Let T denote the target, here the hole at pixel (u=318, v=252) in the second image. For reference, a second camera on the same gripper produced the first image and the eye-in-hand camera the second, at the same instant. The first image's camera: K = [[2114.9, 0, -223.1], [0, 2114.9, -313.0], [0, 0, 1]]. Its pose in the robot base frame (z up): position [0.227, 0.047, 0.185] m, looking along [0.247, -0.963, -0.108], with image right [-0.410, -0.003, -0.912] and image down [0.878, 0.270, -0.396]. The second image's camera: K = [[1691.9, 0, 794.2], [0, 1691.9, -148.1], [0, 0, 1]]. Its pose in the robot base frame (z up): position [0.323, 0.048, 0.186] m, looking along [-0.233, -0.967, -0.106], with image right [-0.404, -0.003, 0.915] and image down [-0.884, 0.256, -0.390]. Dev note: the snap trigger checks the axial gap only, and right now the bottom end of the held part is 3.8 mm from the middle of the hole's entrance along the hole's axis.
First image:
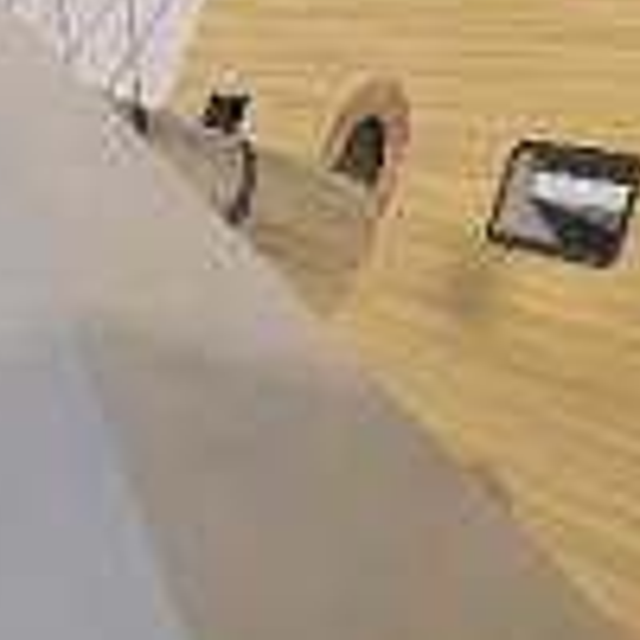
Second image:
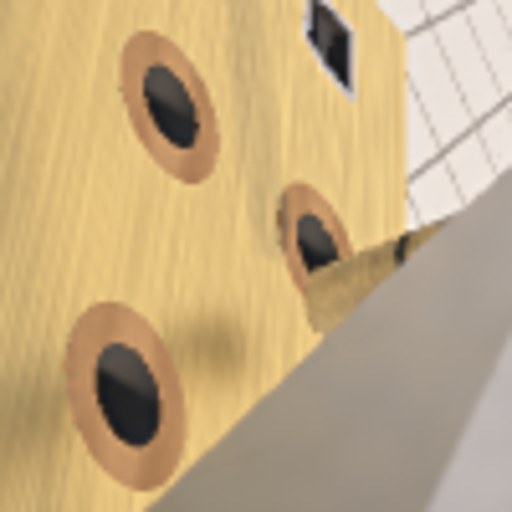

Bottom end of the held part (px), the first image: [357, 234]
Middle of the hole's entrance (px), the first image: [358, 165]
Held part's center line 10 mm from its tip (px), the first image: [216, 184]
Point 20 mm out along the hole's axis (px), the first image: [96, 54]
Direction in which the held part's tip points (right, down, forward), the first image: [0.92, 0.35, 0.17]
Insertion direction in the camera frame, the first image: [0.91, 0.40, 0.11]
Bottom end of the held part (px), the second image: [320, 311]
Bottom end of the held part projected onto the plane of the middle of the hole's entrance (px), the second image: [277, 329]
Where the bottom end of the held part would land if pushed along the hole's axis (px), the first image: [410, 256]
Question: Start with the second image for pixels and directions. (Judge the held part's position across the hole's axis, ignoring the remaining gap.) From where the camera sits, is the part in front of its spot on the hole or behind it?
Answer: in front
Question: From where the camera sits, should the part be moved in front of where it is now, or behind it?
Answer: behind
